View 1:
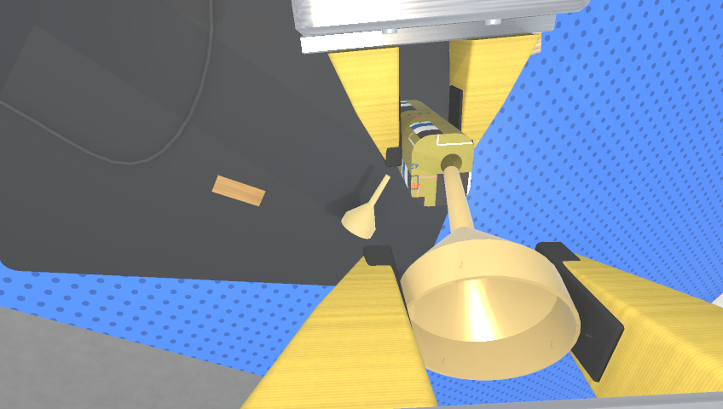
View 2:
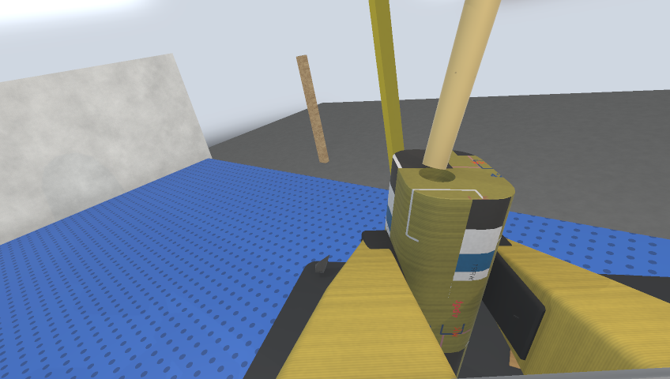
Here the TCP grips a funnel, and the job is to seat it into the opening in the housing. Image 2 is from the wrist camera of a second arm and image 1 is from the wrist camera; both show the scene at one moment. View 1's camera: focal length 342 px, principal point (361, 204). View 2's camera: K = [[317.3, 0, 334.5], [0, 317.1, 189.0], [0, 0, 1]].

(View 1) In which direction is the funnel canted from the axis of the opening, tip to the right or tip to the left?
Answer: right

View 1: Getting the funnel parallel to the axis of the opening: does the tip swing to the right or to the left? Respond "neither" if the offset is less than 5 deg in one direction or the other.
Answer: left

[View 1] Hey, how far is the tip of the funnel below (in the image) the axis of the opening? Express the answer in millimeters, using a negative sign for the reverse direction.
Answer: 3.0

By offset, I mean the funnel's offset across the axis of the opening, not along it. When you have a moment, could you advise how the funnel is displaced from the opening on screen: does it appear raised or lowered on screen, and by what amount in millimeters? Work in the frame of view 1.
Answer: Lowered, 3.0 mm

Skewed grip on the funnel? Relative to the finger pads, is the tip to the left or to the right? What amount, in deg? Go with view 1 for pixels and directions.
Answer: 9.7 deg right

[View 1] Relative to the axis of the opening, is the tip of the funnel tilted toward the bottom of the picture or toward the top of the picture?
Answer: up

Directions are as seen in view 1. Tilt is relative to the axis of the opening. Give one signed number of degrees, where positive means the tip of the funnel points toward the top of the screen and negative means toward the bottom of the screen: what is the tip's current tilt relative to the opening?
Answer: 10.3

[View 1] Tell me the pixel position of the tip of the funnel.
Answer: (451, 172)

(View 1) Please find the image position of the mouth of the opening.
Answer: (451, 164)

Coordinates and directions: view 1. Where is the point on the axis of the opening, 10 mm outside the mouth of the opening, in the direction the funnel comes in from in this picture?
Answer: (460, 173)

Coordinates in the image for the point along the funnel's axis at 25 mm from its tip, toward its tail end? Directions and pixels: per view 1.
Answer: (459, 212)

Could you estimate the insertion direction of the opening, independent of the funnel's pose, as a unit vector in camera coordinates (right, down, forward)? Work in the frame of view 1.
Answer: [-0.07, -0.43, 0.90]

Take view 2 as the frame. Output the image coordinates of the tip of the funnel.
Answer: (434, 166)

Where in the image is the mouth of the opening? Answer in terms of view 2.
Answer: (436, 174)

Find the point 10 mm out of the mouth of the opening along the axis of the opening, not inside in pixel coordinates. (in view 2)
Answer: (444, 131)

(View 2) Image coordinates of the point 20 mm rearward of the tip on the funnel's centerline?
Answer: (459, 78)

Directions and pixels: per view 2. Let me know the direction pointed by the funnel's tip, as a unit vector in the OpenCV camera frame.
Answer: [-0.20, 0.94, 0.28]

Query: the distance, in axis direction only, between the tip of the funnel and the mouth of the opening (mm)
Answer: 0.8

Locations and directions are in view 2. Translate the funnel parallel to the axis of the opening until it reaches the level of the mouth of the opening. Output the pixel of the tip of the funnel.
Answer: (433, 169)

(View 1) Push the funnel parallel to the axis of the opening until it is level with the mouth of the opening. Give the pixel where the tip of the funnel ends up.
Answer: (450, 171)
